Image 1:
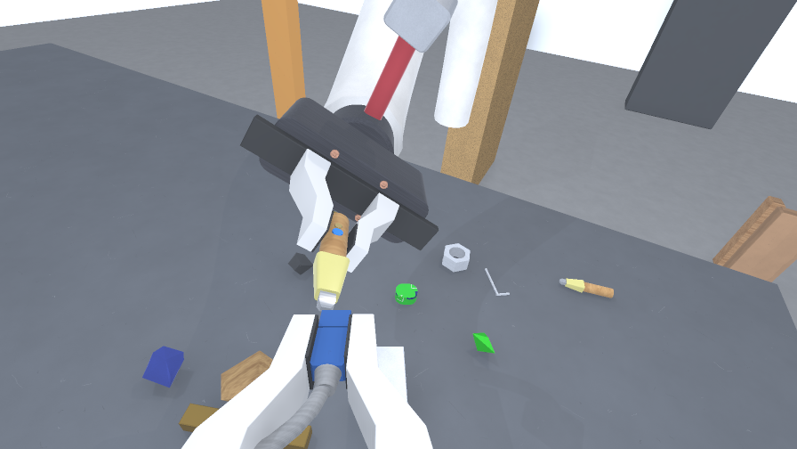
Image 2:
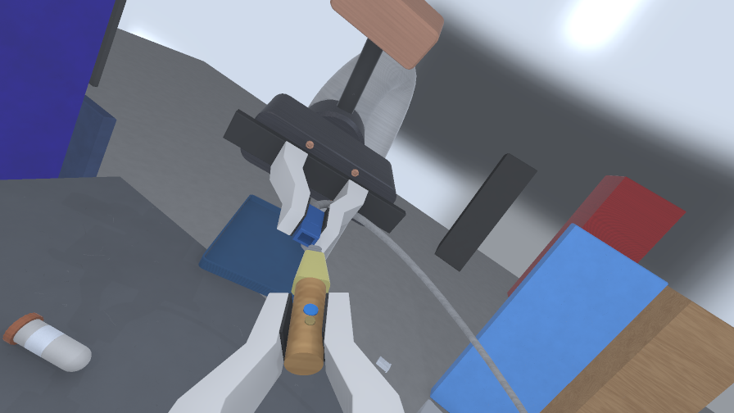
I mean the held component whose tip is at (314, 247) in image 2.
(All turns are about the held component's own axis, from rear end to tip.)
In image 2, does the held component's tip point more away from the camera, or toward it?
away
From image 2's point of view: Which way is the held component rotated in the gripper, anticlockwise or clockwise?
clockwise
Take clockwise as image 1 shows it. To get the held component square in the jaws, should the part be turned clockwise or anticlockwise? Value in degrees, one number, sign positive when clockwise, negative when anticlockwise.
+15
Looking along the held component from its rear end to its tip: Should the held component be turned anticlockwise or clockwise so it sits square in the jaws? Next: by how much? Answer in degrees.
15° anticlockwise
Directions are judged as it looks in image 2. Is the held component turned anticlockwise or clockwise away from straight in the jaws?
clockwise
